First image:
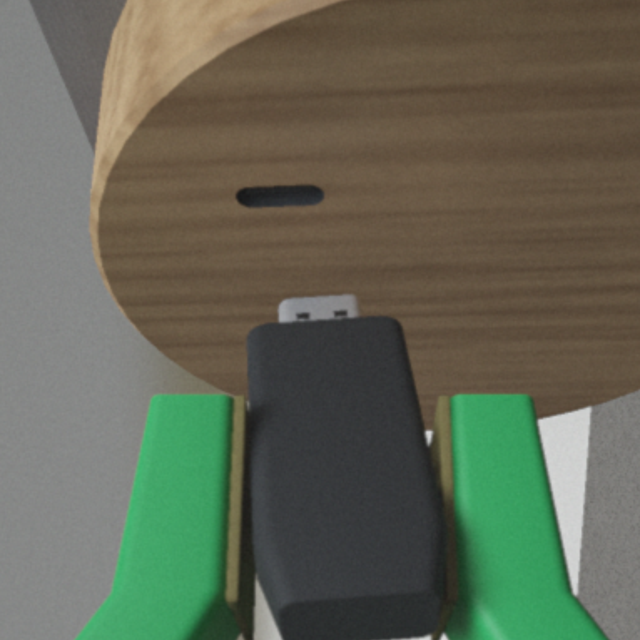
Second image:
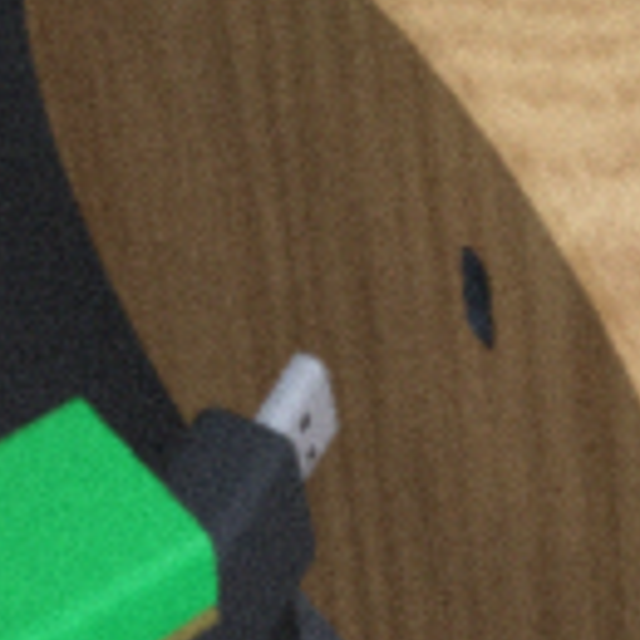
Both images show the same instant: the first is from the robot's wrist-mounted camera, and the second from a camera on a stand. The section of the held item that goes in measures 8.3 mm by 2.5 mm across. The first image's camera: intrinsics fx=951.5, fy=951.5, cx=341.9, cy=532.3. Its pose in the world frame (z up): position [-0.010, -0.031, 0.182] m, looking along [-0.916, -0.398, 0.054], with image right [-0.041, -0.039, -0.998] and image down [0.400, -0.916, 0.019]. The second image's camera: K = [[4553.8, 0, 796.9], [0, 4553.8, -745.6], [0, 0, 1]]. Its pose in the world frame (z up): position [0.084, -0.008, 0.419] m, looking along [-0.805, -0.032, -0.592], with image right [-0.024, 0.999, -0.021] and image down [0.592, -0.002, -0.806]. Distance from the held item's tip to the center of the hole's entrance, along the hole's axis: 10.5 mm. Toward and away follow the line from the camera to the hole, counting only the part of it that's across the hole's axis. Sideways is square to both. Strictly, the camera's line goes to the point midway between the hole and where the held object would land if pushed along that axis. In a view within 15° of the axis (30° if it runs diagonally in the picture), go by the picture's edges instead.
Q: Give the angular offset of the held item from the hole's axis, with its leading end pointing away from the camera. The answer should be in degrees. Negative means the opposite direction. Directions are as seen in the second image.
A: +8.3
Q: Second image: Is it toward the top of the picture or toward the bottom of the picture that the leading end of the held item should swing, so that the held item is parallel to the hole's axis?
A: Down
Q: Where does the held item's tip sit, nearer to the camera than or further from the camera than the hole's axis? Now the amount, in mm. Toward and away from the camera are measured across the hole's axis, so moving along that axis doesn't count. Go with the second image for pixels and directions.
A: Further, 5.3 mm
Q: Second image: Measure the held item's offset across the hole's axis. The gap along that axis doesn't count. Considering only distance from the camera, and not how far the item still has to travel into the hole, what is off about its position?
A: It is too far from the camera
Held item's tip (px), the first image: (319, 306)
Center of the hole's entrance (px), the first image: (280, 196)
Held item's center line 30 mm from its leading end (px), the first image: (347, 524)
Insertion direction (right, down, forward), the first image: [0.00, -0.94, 0.34]
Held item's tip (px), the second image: (316, 390)
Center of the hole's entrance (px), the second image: (477, 297)
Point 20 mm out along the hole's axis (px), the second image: (225, 468)
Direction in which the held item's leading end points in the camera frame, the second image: [0.43, -0.63, 0.65]
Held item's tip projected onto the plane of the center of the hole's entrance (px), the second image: (445, 304)
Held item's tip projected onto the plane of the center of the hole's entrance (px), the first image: (320, 219)
